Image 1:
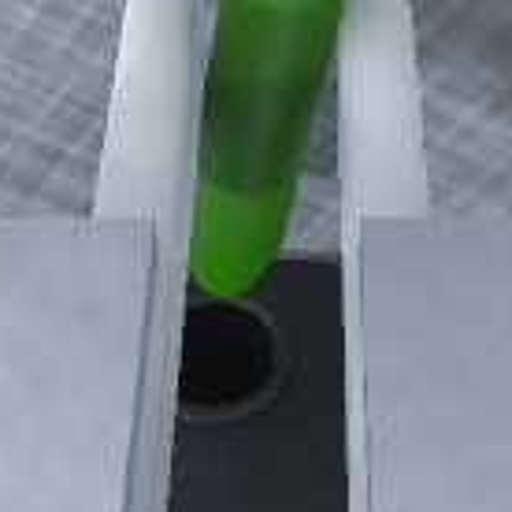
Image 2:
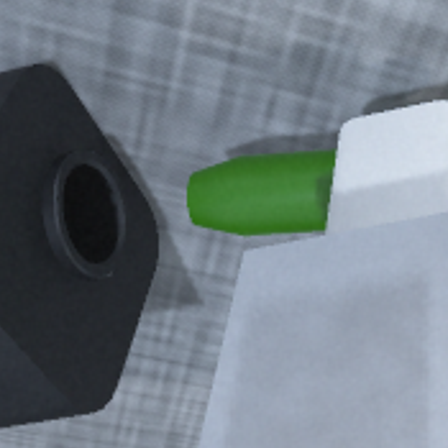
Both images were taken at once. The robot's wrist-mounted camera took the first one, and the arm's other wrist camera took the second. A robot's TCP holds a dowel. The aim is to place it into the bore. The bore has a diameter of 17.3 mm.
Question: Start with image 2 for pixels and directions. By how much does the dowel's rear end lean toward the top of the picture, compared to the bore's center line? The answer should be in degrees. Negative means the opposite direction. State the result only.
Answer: -7.6

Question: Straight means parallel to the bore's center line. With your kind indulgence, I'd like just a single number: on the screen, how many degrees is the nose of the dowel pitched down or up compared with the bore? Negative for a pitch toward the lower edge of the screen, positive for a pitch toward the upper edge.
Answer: +7.6°

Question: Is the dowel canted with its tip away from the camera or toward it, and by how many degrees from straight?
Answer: Tip toward the camera, 6.5°

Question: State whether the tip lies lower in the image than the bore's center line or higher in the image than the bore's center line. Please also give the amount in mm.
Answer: Lower, 1 mm
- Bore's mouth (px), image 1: [215, 348]
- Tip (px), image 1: [224, 267]
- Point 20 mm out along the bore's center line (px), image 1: [208, 260]
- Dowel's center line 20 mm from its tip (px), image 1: [245, 168]
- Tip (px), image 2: [196, 198]
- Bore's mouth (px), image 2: [95, 212]
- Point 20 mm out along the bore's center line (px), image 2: [202, 190]
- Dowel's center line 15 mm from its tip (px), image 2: [282, 193]
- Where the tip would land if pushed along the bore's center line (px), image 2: [102, 217]
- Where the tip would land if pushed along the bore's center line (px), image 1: [228, 345]
